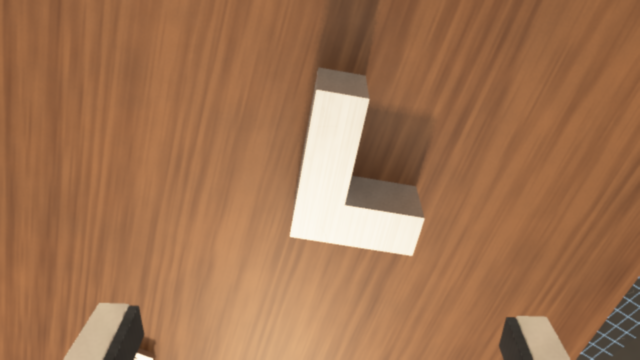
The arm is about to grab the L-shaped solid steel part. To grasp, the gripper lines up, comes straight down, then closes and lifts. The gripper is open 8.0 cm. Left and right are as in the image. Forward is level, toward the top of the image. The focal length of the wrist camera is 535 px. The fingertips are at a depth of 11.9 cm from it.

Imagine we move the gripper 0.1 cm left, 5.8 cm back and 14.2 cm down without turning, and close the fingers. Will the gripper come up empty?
Yes.
